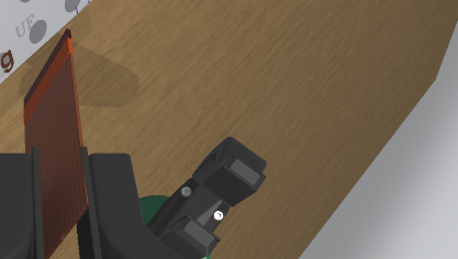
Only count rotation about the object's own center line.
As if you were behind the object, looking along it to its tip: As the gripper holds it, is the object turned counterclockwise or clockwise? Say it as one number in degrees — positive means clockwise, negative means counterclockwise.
25.5
